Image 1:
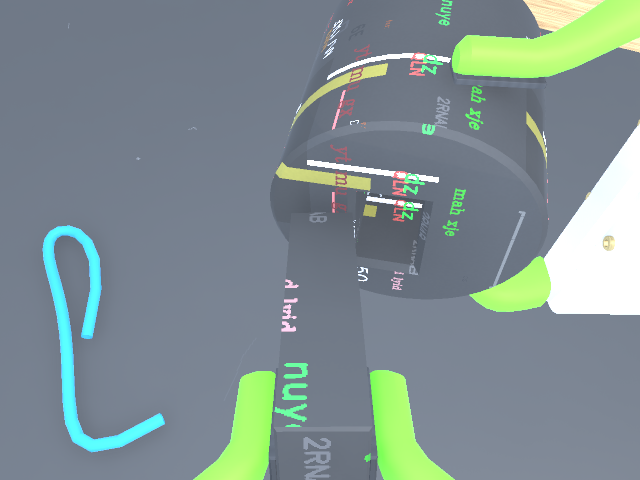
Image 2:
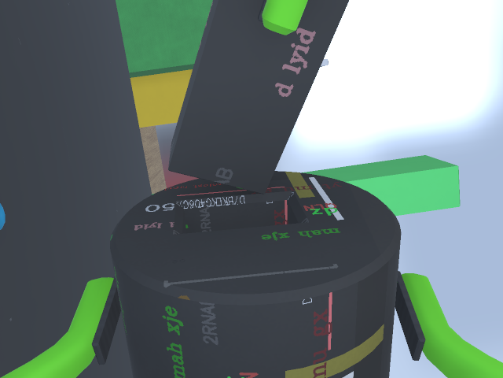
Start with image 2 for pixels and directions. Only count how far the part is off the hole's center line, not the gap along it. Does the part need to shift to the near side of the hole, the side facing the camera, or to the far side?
near
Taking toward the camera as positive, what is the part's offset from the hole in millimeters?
-17 mm
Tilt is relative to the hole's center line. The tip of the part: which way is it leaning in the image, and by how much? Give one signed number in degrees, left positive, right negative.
21°
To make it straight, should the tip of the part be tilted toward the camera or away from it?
The tip should be tilted 12° toward the camera.
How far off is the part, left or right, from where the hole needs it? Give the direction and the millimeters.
6 mm left
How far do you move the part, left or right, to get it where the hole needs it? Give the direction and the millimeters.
6 mm right
